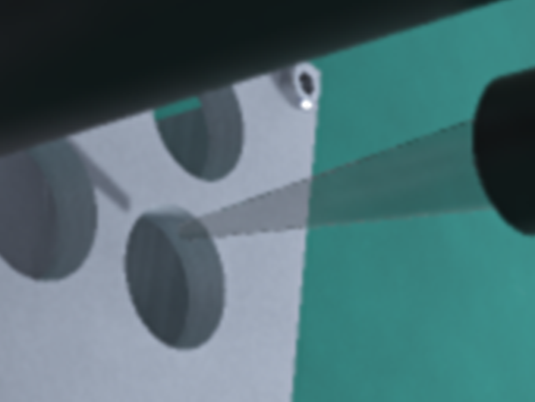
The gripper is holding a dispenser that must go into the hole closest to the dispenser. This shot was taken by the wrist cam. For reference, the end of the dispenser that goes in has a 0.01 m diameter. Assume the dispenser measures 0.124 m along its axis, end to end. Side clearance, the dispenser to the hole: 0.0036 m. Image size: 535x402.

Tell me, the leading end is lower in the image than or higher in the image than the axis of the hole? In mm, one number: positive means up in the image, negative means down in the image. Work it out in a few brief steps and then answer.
Leading end at (183, 231), hole at (177, 276)
Gap along the axis ≈ 3.4 mm
Pushed straight in, it lands at (160, 238)
Its miss has a component of 41.2 px up in the image
Scale that way ≈ 8.69 px/mm
Offset = 41.2 / 8.69 = 4.7 mm
Answer: 4.7

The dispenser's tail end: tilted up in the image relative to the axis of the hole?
no

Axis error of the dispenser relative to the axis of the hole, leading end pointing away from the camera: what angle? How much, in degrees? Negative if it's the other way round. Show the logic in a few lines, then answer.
If it were straight, the dispenser would be seen about 52° from end-on
It's seen about 46° from end-on
Its tail end leans 52 - 46 = 6° closer to the camera, so its leading end points farther from the camera
Answer: 6
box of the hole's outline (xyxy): [124, 203, 225, 350]
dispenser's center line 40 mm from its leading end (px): (471, 166)
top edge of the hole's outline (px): (158, 204)
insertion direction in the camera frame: [-0.88, 0.24, 0.41]
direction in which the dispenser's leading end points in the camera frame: [-0.85, 0.20, 0.49]
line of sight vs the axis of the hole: 51 deg
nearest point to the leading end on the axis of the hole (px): (200, 270)
